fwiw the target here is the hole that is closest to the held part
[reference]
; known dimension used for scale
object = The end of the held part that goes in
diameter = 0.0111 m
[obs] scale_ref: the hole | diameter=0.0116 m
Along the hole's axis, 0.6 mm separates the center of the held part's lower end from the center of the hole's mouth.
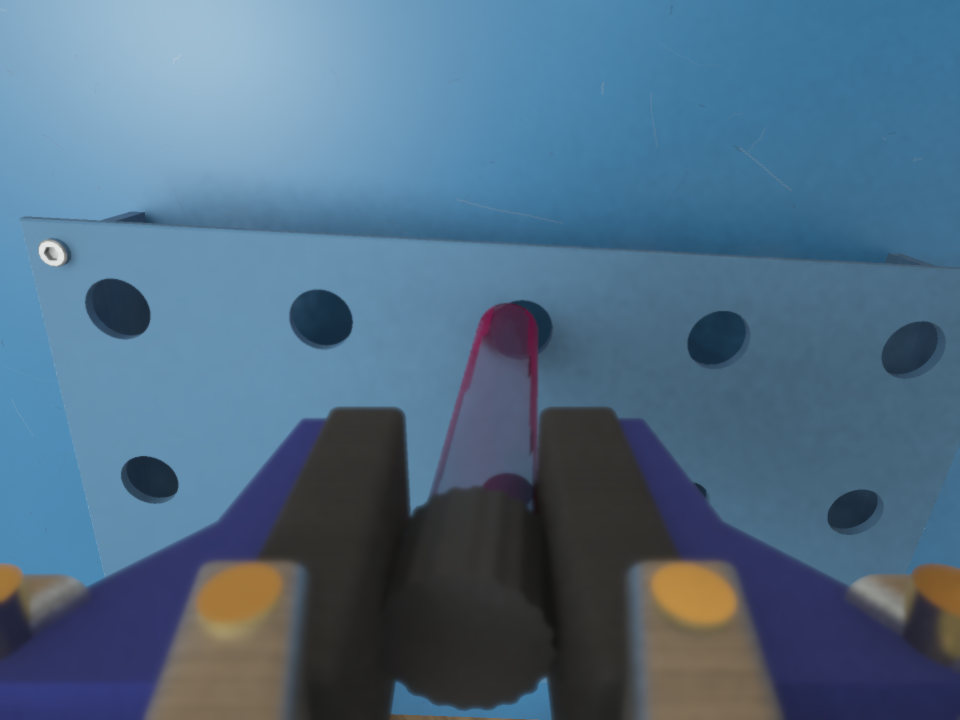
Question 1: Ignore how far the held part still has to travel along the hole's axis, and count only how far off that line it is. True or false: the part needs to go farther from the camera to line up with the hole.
True

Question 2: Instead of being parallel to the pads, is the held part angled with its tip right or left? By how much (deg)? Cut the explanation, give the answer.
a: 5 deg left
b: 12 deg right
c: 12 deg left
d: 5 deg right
d

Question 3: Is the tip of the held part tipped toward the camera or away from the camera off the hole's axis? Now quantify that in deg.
away, 1 deg

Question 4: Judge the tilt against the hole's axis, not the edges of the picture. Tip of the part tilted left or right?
Right

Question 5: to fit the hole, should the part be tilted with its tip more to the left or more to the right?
left

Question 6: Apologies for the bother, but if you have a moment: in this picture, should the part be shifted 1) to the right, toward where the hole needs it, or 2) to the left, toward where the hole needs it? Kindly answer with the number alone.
1
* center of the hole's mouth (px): x=521, y=330
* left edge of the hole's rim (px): x=490, y=335
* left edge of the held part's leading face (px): x=481, y=333
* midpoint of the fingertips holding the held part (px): x=472, y=491
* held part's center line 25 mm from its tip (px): x=499, y=387
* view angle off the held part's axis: 20 deg
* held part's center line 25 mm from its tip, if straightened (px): x=515, y=388
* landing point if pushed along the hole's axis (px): x=507, y=329
